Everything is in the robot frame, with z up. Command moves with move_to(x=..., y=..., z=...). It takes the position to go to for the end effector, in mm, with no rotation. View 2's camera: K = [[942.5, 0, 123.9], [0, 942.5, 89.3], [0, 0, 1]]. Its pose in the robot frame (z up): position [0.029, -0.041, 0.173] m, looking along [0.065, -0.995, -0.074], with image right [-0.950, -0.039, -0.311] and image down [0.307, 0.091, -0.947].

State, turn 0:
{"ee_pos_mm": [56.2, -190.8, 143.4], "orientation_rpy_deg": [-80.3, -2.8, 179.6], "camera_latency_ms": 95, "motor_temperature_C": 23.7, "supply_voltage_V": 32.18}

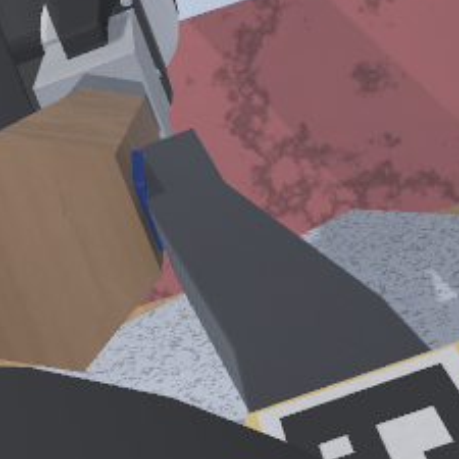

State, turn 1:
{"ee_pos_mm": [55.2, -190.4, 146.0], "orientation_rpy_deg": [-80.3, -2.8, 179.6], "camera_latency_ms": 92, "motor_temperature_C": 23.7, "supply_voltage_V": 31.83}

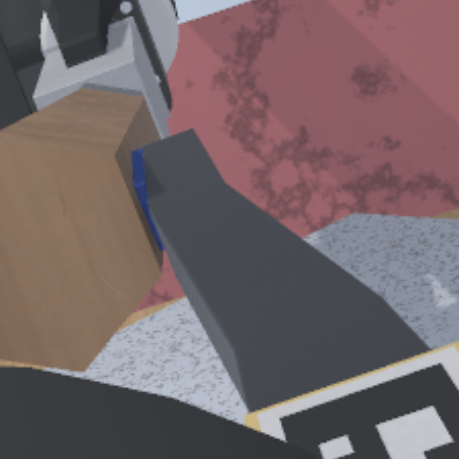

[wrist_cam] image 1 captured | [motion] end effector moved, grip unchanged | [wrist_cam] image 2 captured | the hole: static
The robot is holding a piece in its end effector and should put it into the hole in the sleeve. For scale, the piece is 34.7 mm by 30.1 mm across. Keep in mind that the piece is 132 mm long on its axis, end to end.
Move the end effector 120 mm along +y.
move_to(x=55.2, y=-70.4, z=146.0)
